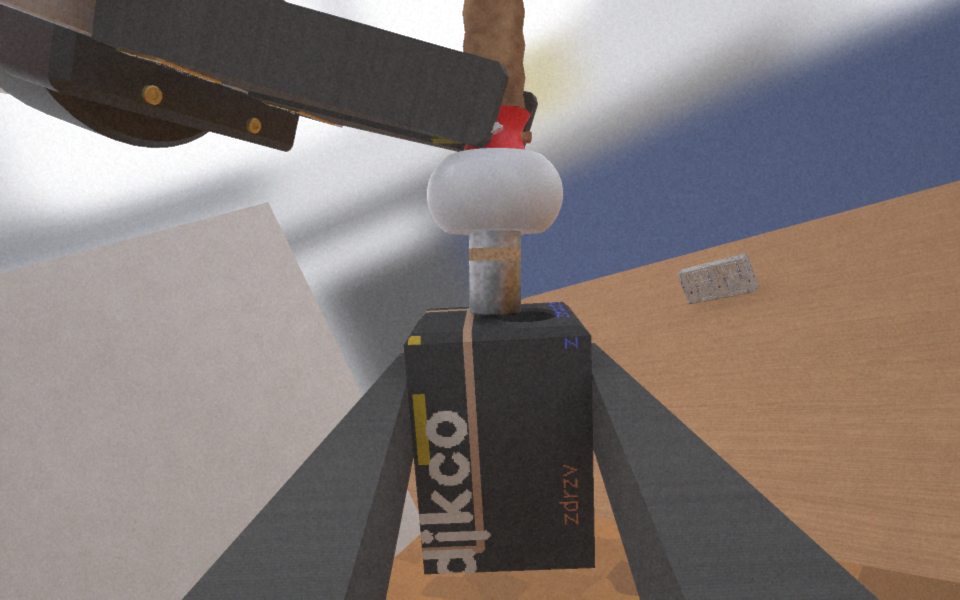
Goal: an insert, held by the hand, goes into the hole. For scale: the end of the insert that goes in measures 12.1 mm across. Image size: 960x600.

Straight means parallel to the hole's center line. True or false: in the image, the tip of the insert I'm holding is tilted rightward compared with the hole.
False

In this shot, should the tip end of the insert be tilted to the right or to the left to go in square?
It should be tilted to the right.

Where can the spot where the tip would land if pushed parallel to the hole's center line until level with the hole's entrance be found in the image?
[495, 317]

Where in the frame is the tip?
[495, 313]

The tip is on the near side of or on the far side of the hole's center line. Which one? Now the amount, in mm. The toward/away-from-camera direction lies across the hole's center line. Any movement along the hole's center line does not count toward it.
1.9 mm to the near side

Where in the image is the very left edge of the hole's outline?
[496, 316]

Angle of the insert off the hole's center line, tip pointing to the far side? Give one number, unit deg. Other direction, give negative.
-7

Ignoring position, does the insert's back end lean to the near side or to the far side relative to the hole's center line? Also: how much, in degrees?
7 degrees to the far side

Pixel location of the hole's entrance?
[525, 314]

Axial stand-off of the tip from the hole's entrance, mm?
1.1 mm

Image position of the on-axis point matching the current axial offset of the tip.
[525, 310]

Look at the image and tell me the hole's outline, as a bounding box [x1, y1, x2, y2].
[497, 308, 554, 321]

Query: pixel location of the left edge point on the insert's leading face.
[471, 313]

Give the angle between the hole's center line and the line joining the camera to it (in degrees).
77

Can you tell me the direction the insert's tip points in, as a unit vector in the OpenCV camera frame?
[0.01, 1.00, 0.07]
